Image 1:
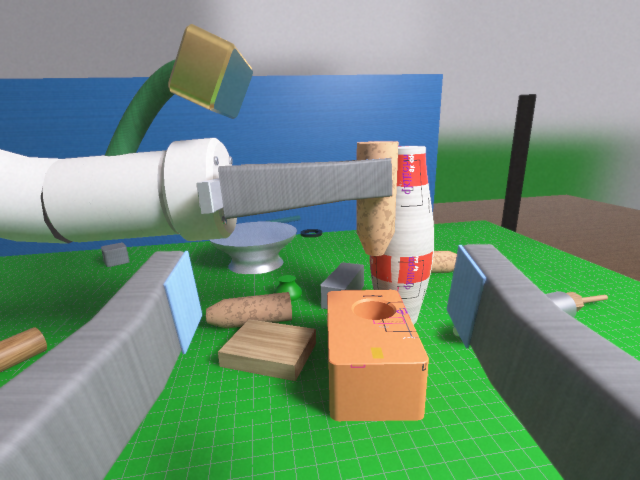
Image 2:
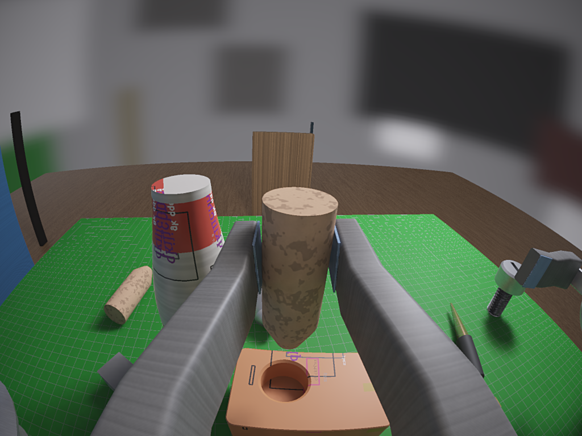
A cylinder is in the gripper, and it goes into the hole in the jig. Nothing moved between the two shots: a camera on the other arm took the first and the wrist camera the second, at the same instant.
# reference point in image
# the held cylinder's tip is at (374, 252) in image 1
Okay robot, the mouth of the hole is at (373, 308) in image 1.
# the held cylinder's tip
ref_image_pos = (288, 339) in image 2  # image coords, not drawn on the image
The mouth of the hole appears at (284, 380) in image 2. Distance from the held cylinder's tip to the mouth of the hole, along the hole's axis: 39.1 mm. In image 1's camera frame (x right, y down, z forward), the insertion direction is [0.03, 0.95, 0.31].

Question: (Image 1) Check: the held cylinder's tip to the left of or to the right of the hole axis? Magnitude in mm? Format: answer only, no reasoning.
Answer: Left, 0.1 mm
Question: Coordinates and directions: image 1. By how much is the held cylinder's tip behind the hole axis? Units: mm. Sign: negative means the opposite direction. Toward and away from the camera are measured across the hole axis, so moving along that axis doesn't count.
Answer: -0.1
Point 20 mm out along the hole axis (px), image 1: (374, 280)
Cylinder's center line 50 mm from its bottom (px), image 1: (376, 171)
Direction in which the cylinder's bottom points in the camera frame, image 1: [0.03, 0.95, 0.31]
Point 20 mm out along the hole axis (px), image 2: (286, 361)
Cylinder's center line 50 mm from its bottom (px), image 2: (296, 245)
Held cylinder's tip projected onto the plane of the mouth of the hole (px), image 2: (284, 380)
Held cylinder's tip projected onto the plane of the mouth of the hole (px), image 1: (373, 308)
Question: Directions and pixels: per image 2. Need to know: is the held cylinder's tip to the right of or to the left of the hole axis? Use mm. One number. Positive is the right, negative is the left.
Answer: 0.1
